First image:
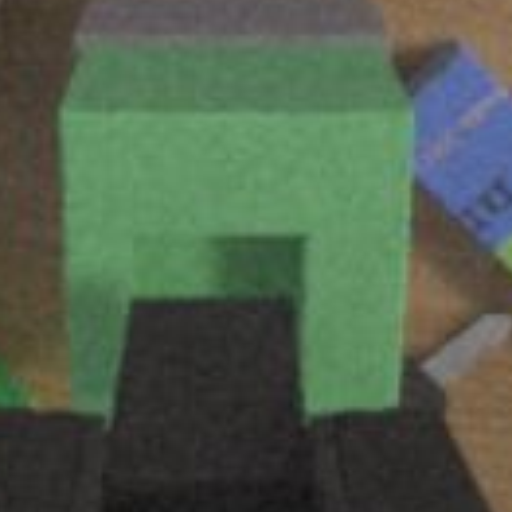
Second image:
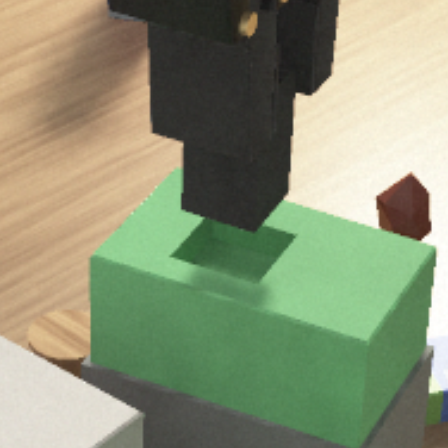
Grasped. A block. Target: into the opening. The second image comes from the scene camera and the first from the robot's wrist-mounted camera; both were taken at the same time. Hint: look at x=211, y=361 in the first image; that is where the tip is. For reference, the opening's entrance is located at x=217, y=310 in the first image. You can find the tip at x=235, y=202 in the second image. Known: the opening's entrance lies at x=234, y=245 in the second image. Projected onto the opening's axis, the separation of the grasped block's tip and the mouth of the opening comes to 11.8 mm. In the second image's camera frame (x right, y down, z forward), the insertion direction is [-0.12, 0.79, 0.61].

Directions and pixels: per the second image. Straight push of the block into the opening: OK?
Yes. It's lined up and straight, so guide it straight in.

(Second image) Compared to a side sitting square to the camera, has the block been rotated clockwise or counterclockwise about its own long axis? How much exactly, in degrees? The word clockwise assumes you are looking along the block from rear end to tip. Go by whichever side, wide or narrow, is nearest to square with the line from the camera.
clockwise, 24.2°
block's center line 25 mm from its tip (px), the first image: x=208, y=497
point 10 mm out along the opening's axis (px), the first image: x=217, y=352
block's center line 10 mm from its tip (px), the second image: x=237, y=163
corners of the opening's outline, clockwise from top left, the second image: x=212, y=209, x=297, y=235, x=257, y=284, x=169, y=256
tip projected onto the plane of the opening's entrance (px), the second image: x=233, y=247
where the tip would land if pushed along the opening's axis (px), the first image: x=212, y=311
